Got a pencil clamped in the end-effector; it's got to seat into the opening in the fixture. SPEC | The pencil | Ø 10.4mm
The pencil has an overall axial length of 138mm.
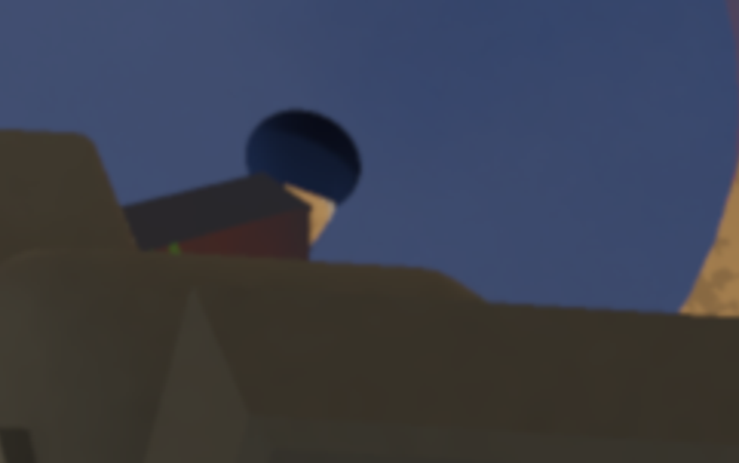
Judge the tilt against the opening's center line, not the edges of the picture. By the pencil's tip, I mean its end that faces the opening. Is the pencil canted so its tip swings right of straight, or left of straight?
Right

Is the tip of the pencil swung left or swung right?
It's swung right.

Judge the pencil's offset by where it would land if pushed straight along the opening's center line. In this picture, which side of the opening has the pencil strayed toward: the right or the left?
It has strayed toward the right.

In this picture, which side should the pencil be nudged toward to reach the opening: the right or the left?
It should be nudged toward the left.

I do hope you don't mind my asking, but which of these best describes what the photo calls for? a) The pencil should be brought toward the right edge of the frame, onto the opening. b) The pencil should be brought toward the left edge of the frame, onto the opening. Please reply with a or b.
b

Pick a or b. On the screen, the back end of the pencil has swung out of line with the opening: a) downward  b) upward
b
